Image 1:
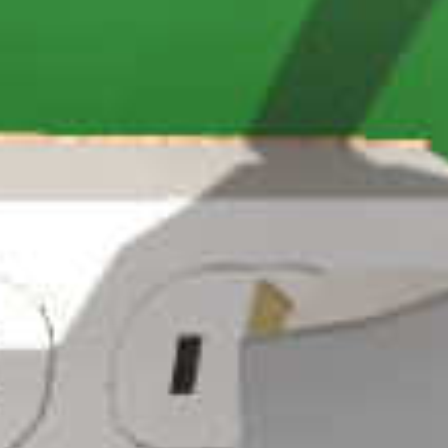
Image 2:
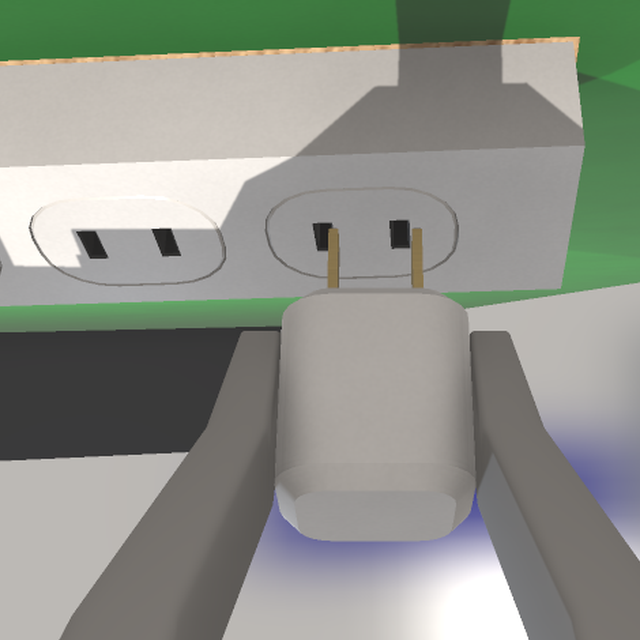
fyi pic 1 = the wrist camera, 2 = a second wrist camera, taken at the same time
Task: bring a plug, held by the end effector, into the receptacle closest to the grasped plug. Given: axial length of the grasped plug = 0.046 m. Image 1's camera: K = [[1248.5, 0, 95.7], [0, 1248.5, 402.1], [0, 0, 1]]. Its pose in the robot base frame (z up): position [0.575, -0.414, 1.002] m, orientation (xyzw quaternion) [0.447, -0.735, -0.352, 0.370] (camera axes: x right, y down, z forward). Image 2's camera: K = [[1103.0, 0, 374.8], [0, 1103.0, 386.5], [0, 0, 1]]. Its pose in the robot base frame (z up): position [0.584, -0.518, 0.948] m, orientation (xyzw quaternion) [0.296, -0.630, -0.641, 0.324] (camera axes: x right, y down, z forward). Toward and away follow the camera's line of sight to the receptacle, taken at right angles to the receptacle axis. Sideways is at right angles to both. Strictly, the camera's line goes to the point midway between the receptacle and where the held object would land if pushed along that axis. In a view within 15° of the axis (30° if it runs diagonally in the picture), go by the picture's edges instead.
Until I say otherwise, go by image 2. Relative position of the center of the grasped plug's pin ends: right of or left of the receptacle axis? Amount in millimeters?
right, 2.1 mm
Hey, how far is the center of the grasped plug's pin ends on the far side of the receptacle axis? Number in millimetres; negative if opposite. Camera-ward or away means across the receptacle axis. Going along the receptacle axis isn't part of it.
-11.7
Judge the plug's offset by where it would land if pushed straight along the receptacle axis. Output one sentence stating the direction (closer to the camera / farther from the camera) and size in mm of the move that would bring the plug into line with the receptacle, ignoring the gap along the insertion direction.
Move it 11.7 mm farther from the camera.
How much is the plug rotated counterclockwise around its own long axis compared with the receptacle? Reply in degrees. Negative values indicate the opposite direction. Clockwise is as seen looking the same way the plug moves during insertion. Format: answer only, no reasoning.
-3
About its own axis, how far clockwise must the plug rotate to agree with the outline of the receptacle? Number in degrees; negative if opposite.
-3
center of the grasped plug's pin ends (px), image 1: (304, 306)
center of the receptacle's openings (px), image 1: (233, 362)
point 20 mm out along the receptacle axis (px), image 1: (308, 443)
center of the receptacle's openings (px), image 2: (362, 235)
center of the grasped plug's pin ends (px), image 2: (375, 238)
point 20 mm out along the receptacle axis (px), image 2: (361, 339)
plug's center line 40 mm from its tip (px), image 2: (375, 477)
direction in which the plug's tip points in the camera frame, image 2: [0.00, -0.89, 0.46]
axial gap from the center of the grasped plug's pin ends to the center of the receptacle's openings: 8.8 mm
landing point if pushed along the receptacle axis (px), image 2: (375, 192)
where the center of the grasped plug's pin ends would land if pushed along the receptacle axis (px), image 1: (270, 275)
